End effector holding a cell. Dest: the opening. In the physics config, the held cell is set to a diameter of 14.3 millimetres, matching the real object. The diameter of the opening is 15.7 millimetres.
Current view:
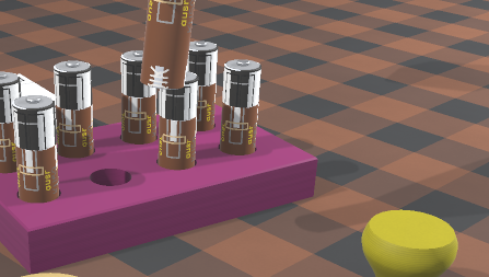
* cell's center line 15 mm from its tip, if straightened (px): [163, 37]
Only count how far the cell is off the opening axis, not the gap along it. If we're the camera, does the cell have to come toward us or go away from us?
away from us
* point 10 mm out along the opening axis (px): [110, 152]
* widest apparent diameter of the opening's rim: 42 px
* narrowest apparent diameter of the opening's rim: 17 px
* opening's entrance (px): [110, 177]
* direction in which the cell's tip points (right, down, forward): [-0.11, 0.90, 0.42]
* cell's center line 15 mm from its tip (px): [167, 36]
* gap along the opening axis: 45 mm
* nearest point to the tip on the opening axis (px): [109, 58]
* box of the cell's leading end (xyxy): [140, 78, 184, 90]
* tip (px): [162, 84]
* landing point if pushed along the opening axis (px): [159, 210]
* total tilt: 7 degrees
